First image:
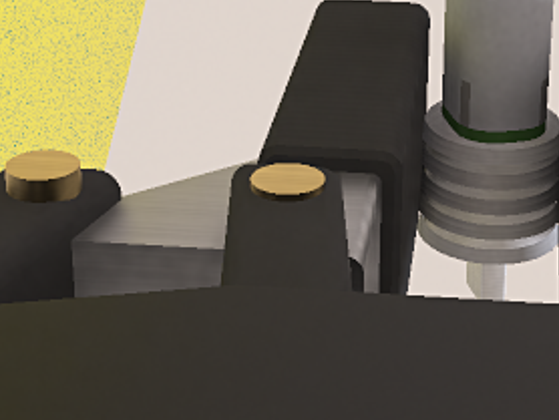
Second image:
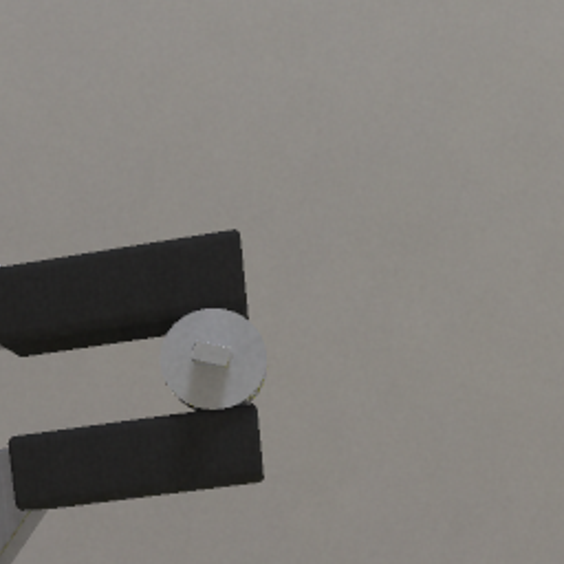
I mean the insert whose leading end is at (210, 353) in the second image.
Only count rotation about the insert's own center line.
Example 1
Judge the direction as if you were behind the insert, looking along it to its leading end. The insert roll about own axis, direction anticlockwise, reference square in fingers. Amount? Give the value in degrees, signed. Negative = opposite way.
19.4

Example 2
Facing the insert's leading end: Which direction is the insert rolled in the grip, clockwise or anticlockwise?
Clockwise

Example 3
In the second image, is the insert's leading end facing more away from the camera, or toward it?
Toward

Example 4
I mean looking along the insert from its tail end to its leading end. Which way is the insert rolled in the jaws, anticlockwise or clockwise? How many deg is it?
19.4° anticlockwise

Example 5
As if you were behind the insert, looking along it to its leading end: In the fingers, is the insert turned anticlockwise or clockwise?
Anticlockwise
